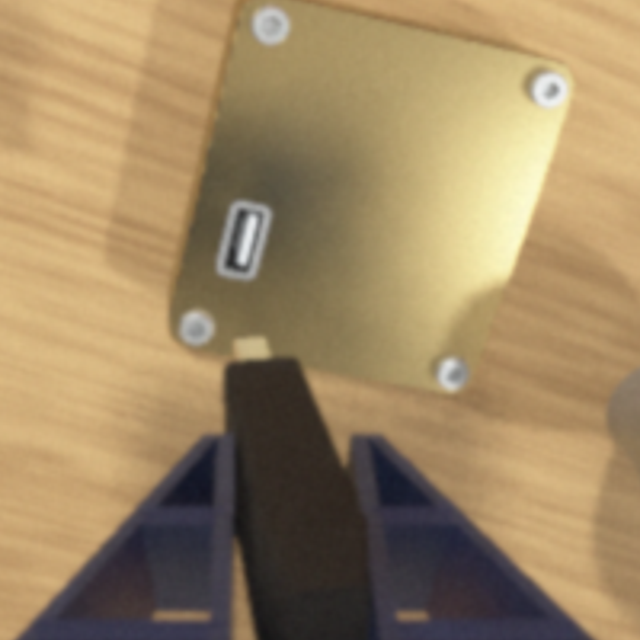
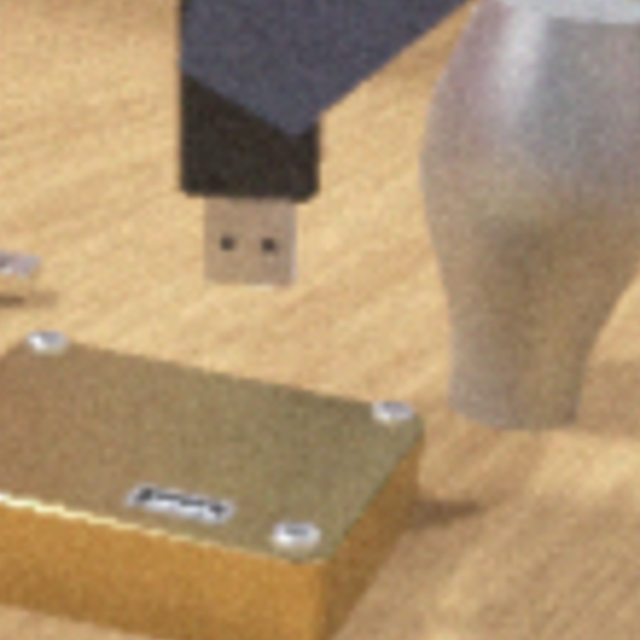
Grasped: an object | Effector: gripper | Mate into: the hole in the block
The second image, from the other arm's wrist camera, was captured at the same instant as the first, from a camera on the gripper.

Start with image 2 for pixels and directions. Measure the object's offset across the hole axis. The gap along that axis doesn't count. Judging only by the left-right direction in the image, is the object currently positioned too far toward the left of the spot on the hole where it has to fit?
No
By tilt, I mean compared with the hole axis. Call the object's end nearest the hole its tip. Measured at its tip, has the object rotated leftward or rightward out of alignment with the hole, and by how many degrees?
Rightward, 4°
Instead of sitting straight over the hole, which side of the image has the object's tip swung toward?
Right
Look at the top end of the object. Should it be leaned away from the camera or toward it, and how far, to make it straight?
Toward the camera, 4 degrees
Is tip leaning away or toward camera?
toward
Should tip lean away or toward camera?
away
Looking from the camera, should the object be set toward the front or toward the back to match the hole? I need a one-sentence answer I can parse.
It should be set toward the back.
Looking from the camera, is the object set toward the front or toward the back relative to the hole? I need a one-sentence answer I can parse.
It is set toward the front.
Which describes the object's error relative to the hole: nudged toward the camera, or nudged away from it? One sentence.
It's nudged toward the camera.
